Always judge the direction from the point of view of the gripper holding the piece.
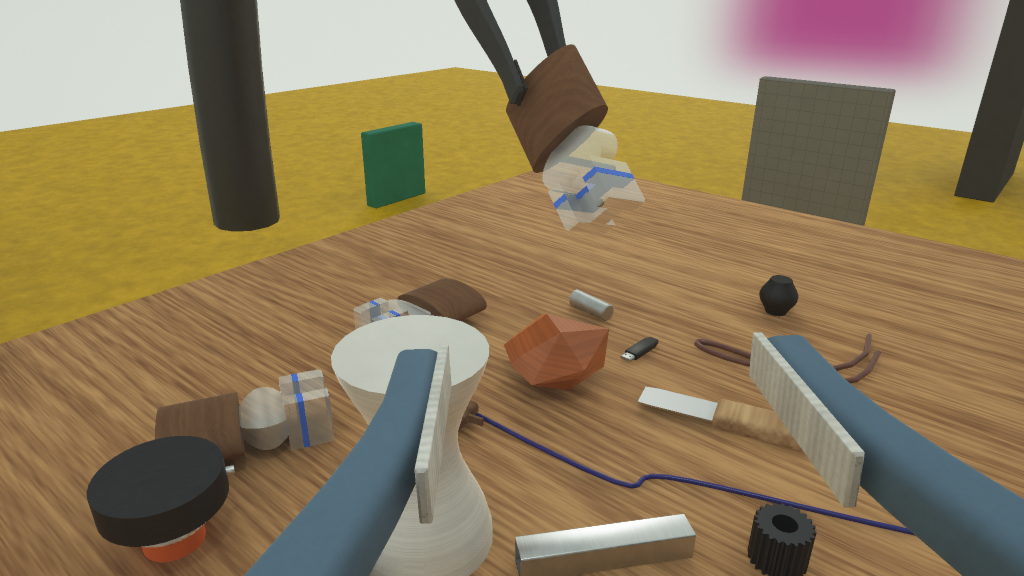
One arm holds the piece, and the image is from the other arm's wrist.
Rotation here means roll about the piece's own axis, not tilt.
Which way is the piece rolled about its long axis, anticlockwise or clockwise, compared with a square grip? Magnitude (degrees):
22° anticlockwise

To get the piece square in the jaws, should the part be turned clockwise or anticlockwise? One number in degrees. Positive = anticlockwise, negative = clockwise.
-22
